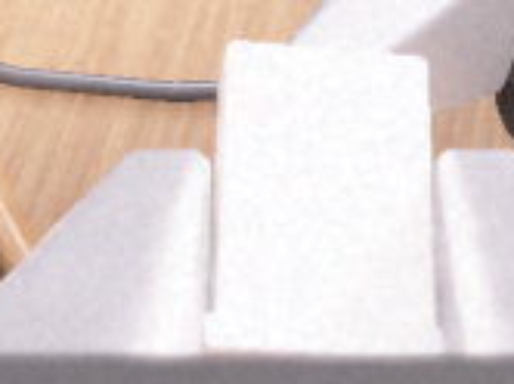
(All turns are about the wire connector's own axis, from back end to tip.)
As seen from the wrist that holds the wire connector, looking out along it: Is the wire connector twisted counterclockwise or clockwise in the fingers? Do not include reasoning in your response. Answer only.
Clockwise
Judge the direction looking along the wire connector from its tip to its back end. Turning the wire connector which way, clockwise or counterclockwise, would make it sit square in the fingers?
Clockwise
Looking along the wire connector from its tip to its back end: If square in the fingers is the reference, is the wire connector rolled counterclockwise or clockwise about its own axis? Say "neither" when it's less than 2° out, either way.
Counterclockwise
